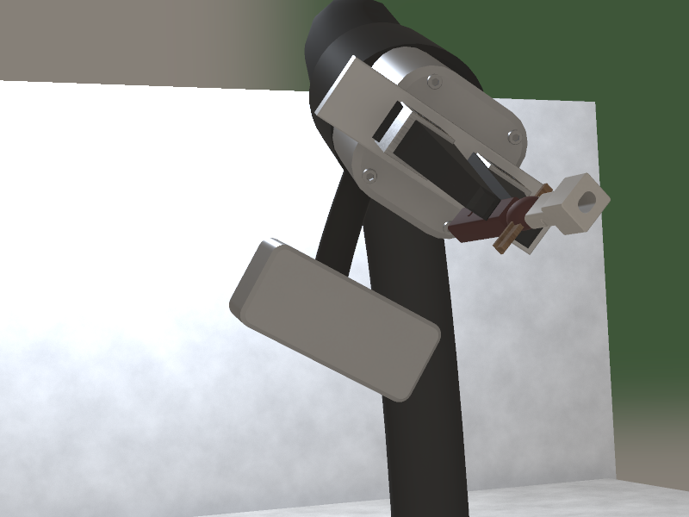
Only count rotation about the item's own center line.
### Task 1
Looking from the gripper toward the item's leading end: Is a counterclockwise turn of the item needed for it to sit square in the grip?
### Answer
No

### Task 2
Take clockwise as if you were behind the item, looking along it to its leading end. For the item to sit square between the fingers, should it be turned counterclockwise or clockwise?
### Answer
Clockwise
